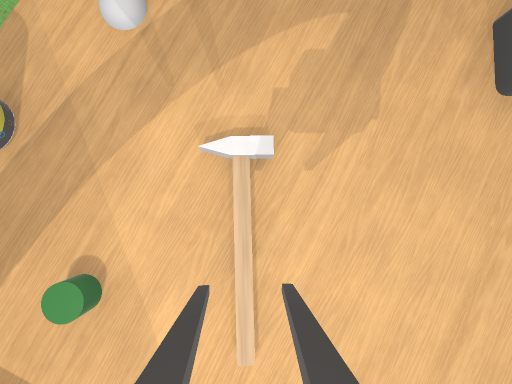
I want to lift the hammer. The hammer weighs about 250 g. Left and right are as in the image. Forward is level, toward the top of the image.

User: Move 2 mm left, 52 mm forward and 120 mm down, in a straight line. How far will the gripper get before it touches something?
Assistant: All the way

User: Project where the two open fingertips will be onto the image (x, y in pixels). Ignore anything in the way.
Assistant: (223, 207) and (263, 206)

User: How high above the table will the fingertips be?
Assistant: 10 mm
